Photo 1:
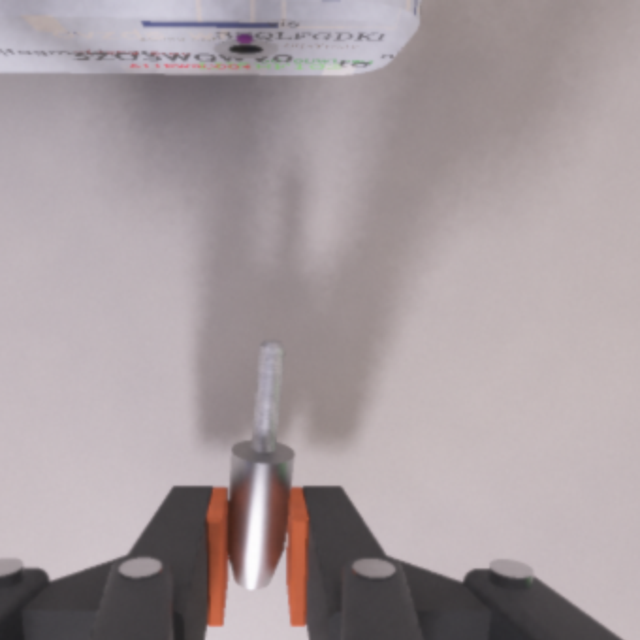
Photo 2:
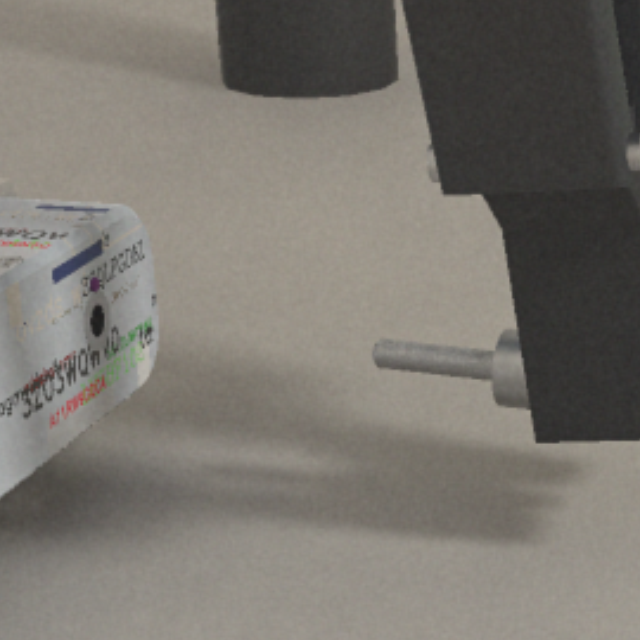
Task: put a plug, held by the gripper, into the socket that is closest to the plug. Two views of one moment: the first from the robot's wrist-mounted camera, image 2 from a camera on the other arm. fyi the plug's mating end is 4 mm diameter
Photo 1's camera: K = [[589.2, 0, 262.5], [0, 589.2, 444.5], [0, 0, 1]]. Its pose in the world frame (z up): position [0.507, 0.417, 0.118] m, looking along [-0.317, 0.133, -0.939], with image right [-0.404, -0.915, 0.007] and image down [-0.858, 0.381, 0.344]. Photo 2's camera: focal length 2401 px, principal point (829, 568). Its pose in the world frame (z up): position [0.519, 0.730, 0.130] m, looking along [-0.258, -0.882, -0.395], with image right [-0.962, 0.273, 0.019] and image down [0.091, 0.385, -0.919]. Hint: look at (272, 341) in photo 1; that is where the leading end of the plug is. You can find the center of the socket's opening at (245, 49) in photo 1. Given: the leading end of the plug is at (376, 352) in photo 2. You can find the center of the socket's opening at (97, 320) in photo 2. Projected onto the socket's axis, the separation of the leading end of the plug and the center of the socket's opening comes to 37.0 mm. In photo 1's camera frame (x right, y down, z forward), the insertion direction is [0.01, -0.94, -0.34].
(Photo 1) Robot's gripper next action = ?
Swing the plug's rear end 4.1 degrees to the right, pivoting on its tip. Shift the plug 4 mm to the left and 3 mm toward the viewer. Then push it straight in.
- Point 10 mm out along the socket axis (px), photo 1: (246, 138)
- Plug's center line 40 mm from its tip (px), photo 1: (253, 566)
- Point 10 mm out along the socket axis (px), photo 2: (169, 325)
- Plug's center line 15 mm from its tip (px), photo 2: (483, 364)
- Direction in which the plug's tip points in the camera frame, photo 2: [-0.98, -0.12, 0.18]
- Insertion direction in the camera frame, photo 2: [-0.99, -0.07, 0.13]
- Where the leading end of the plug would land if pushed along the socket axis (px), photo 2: (111, 335)
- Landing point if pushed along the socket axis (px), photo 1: (276, 56)
